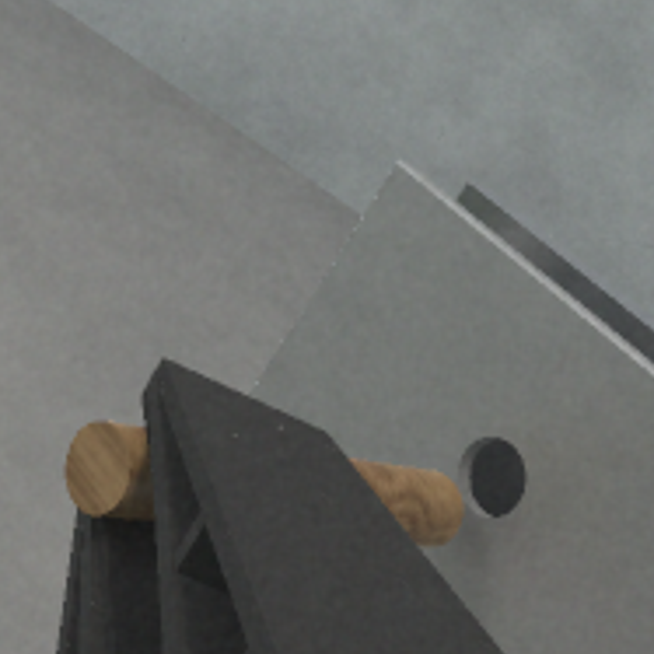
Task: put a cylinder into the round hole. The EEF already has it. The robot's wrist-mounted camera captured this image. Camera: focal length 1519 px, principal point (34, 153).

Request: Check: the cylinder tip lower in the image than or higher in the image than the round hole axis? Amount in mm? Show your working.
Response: Tip at (430, 508), round hole at (491, 476)
Gap along the axis ≈ 4.8 mm
Pushed straight in, it lands at (459, 512)
Its miss has a component of 39.0 px toward the bottom of the picture
Scale that way ≈ 10.2 px/mm
Offset = 39.0 / 10.2 = 3.8 mm
Answer: 3.8 mm lower

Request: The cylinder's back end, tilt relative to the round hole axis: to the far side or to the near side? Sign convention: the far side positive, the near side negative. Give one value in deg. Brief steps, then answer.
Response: If it were straight, the cylinder would be seen about 37° from end-on
It's seen about 34° from end-on
Its back end leans 37 - 34 = 3° to the near side, so its tip points to the far side
Answer: -3

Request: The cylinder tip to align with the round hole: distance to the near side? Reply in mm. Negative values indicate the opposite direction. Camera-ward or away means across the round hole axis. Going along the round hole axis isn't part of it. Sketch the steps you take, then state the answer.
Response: Tip at (430, 508), round hole at (491, 476)
Gap along the axis ≈ 4.8 mm
Pushed straight in, it lands at (459, 512)
Its miss has a component of 28.6 px to the far side
Scale that way ≈ 8.59 px/mm
Offset = 28.6 / 8.59 = 3.3 mm
Answer: 3.3
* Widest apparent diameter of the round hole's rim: 81 px
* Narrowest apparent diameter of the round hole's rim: 68 px
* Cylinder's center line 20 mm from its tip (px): (302, 493)
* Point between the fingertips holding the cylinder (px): (201, 467)
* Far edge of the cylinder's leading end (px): (398, 504)
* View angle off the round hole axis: 35°
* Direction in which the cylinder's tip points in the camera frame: [0.74, 0.22, 0.63]
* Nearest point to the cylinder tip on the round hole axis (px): (461, 472)
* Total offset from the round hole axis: 5.1 mm
